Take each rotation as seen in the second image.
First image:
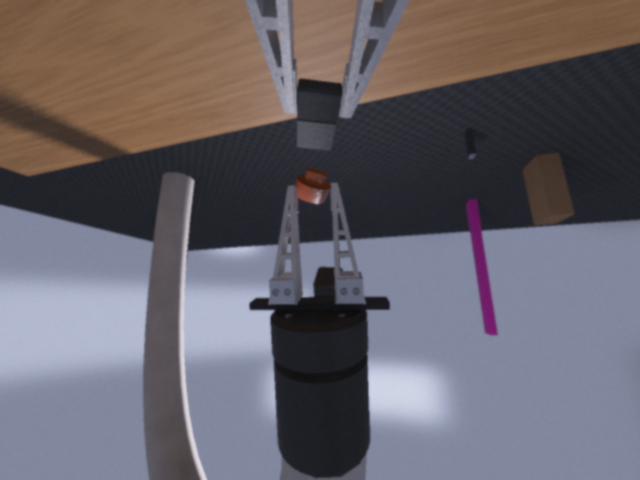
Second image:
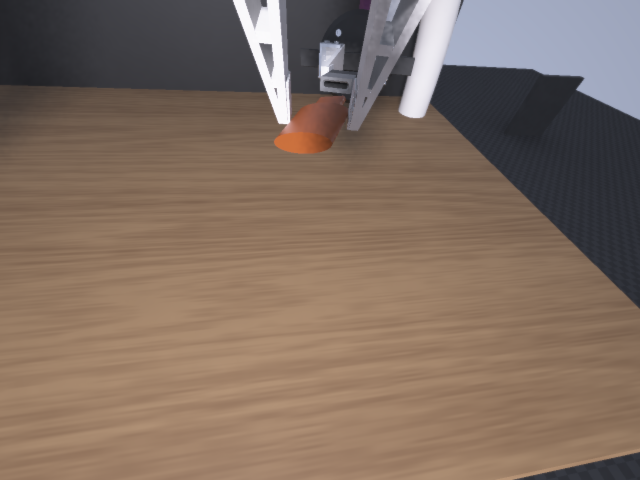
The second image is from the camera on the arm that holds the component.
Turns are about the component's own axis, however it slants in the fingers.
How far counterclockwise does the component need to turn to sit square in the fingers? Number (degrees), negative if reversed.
-14
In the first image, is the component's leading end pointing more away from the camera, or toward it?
toward
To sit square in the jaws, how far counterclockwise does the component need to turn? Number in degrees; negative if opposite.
-14
